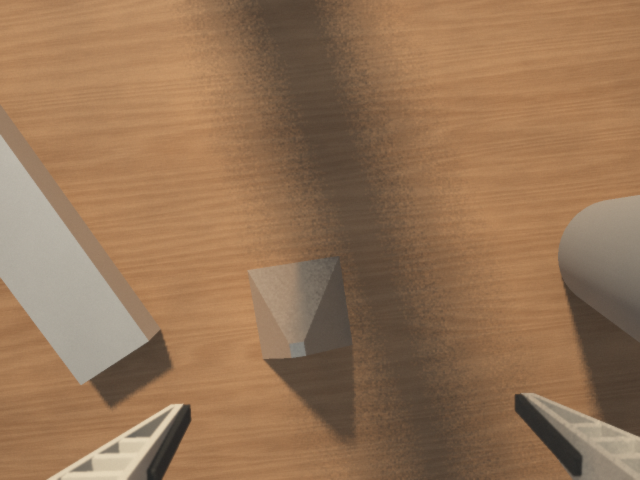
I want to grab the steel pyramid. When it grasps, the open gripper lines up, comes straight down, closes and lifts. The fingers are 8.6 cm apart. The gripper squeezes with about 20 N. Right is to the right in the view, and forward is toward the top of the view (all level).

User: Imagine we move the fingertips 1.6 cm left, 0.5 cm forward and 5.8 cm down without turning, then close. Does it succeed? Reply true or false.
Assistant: true

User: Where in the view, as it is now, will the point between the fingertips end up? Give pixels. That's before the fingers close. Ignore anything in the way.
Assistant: (296, 327)

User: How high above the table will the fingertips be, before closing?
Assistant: 3.5 cm

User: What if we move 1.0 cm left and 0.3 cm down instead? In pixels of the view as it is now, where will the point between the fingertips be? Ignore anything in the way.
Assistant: (313, 402)

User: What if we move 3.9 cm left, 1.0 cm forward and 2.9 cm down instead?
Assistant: (223, 338)
